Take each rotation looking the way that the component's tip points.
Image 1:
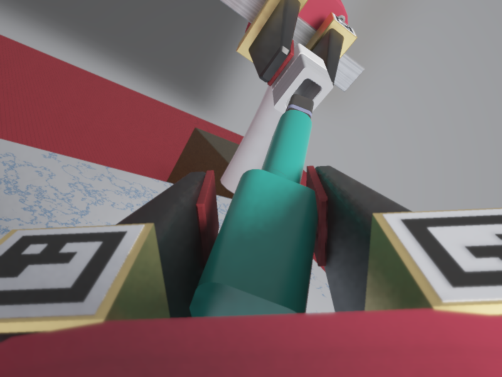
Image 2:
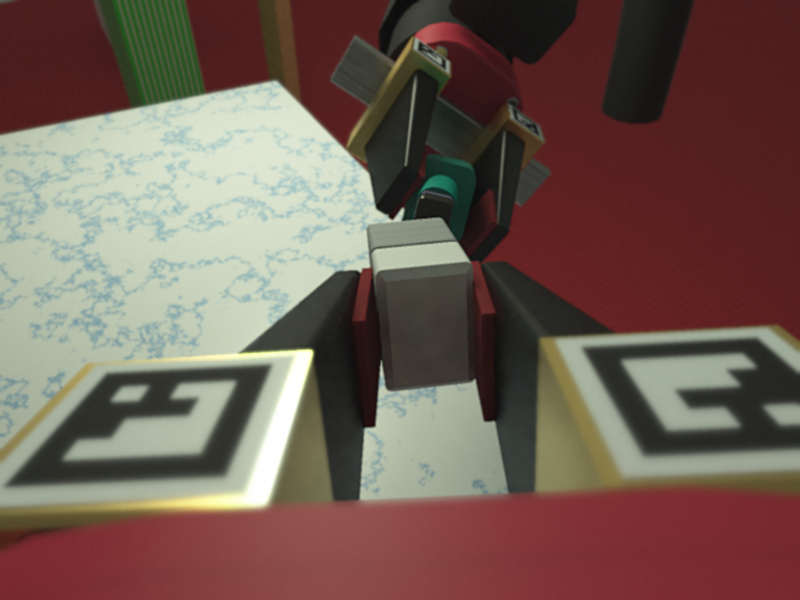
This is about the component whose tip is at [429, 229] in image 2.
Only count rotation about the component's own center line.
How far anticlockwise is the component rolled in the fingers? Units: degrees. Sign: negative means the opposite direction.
-20
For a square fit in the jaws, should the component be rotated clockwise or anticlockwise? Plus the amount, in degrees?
anticlockwise, 20°
